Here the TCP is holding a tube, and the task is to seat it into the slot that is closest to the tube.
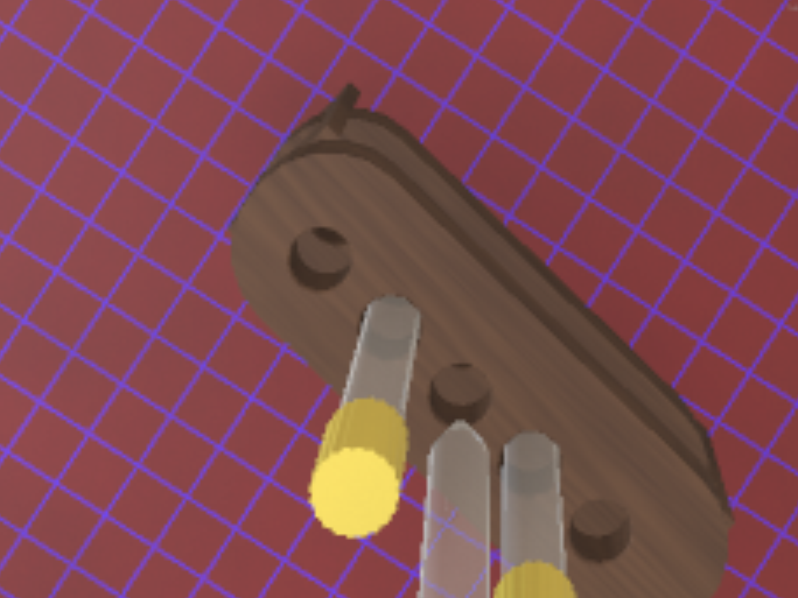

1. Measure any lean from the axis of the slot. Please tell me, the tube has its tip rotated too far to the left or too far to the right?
Too far to the left.
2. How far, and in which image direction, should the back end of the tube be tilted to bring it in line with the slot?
2° to the left
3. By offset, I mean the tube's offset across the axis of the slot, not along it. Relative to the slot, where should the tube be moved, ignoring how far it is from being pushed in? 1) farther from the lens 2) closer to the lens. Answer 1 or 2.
2
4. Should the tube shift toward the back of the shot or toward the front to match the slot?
Toward the front
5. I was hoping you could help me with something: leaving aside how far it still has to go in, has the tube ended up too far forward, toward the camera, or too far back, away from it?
back
